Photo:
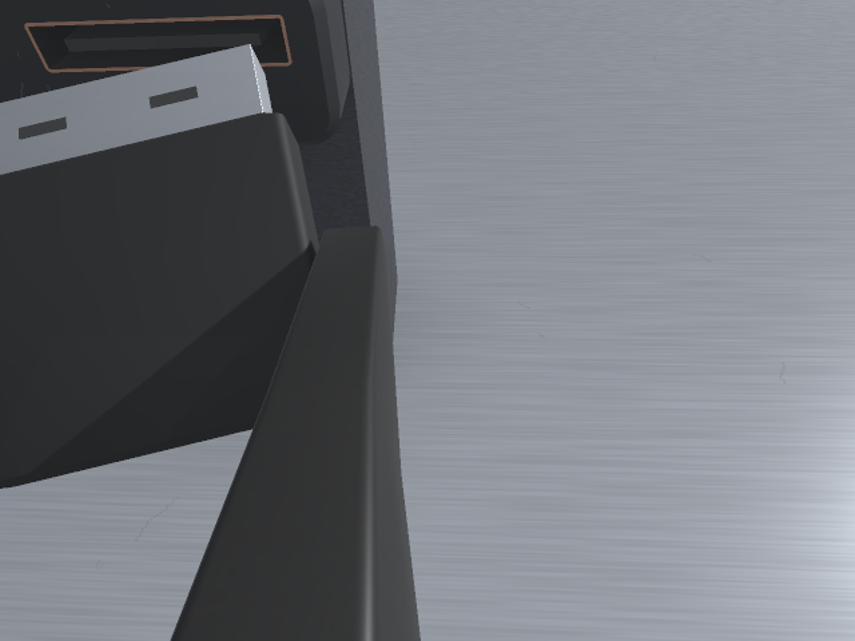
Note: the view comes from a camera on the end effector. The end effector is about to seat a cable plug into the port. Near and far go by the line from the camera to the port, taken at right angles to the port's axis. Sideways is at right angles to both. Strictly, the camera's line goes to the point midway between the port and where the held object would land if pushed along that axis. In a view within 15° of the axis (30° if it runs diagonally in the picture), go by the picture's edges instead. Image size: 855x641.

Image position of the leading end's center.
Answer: (117, 91)

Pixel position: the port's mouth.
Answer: (160, 44)

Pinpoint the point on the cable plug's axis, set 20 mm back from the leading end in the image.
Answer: (135, 246)

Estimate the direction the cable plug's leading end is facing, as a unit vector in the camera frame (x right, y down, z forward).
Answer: [-0.23, -0.94, 0.24]

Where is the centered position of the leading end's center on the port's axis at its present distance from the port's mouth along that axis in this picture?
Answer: (118, 91)

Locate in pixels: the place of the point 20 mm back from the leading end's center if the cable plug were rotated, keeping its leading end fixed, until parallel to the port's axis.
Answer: (31, 187)

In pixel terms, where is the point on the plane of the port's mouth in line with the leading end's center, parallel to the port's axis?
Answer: (159, 44)

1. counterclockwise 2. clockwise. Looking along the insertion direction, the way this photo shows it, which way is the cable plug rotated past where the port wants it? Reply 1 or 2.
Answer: 1

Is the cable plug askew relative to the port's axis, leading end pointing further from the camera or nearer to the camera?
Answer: Nearer

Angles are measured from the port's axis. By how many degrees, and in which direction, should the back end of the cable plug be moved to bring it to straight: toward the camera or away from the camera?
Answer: 7°, toward the camera

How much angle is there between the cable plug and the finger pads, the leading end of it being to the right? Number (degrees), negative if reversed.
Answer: -12

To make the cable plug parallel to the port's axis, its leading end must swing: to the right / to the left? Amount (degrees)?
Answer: 32° right

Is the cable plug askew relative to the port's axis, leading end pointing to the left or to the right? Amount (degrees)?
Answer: 32° left

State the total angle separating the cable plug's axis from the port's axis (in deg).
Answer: 33
